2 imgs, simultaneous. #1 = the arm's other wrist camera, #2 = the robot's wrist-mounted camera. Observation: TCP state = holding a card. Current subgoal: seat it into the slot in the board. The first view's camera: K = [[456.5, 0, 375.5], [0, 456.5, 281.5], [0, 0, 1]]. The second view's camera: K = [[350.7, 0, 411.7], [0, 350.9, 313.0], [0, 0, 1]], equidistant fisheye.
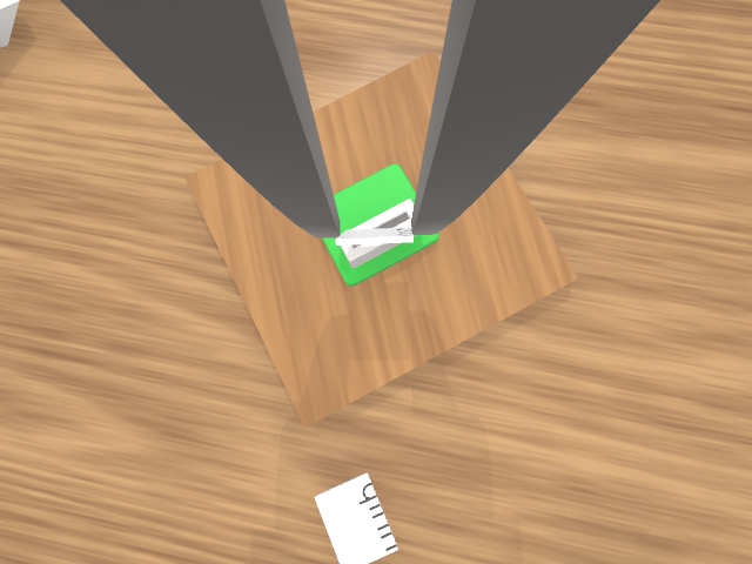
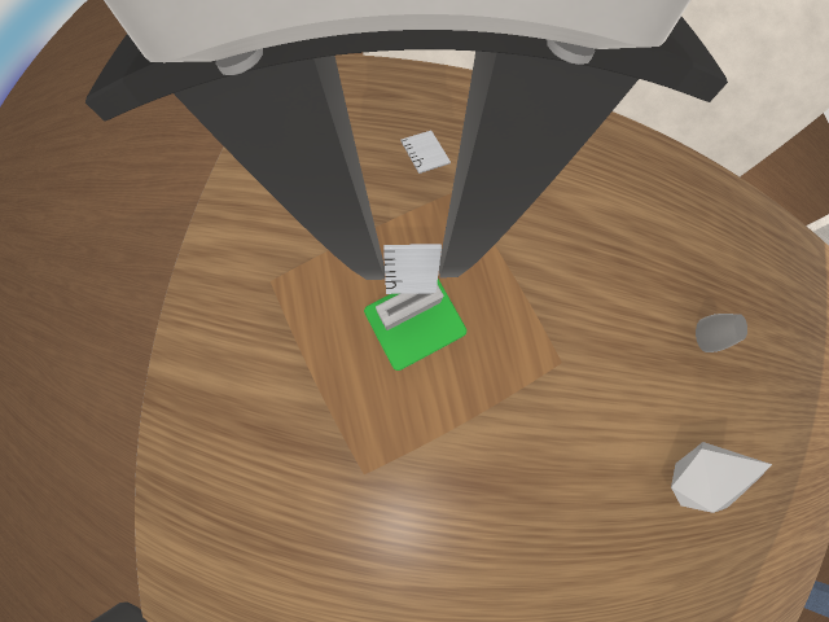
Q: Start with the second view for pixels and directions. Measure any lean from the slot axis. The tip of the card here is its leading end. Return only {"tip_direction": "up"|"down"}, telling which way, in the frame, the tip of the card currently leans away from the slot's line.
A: {"tip_direction": "down"}

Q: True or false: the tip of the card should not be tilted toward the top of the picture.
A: False

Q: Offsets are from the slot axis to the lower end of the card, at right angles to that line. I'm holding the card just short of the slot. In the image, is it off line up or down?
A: up

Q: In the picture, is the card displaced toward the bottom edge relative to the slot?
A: No

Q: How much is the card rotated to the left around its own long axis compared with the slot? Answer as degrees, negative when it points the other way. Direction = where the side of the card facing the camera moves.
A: +26

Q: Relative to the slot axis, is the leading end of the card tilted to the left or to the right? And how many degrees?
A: 0°

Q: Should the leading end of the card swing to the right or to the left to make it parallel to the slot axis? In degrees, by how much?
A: 0°
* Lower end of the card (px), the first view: [378, 231]
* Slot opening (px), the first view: [380, 229]
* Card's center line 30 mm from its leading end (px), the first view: [374, 240]
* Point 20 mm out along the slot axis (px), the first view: [378, 212]
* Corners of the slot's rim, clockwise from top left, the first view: [350, 240], [406, 211], [409, 217], [353, 247]
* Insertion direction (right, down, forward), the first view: [0.04, 0.18, 0.98]
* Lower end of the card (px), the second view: [410, 291]
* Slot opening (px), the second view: [409, 301]
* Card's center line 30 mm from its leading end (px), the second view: [412, 249]
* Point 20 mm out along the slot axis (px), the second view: [410, 290]
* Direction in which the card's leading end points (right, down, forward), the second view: [-0.03, 0.55, 0.84]
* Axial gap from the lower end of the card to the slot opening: 7.1 mm
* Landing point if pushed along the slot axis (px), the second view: [410, 295]
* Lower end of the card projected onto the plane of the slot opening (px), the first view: [379, 236]
